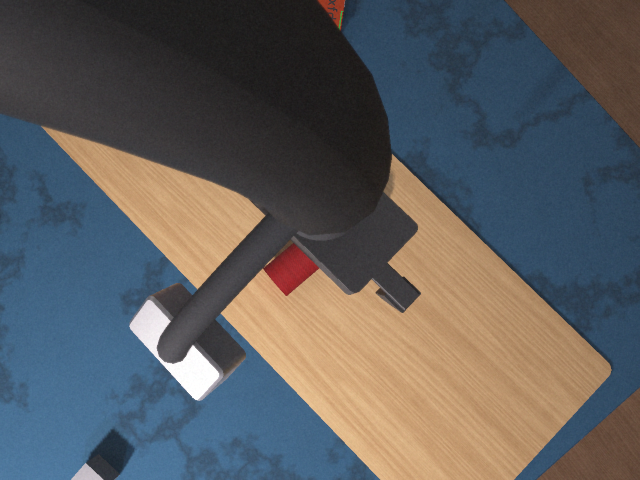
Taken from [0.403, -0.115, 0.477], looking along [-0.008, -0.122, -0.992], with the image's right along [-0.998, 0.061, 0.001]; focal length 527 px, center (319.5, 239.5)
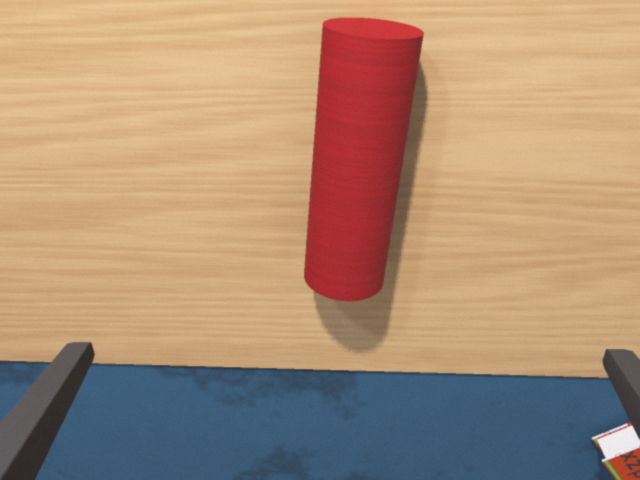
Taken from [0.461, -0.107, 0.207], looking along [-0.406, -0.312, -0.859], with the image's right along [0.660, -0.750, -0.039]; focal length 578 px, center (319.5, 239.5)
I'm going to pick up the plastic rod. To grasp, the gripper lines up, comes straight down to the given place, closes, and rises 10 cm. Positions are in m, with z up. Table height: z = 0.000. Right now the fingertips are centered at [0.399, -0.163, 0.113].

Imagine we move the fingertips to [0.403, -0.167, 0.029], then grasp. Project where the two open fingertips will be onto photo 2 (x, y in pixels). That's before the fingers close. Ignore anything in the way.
[201, 184] and [525, 184]

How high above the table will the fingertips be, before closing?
0.029 m

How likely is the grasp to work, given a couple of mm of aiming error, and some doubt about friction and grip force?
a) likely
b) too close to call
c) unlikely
c
